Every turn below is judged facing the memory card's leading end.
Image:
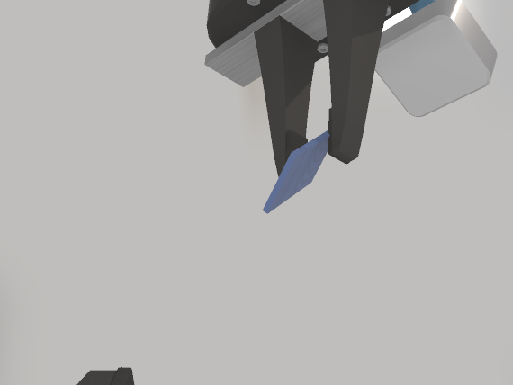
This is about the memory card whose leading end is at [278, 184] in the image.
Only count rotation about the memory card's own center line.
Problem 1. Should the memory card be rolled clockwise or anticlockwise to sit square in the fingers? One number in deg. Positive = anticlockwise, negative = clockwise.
-31
